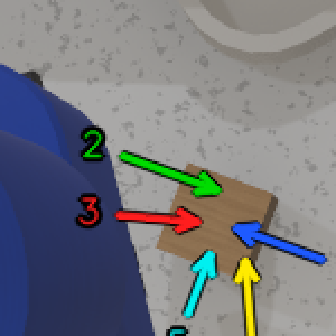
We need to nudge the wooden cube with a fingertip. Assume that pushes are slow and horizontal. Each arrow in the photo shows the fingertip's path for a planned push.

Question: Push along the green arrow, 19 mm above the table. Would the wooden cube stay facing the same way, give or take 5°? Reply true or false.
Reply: false
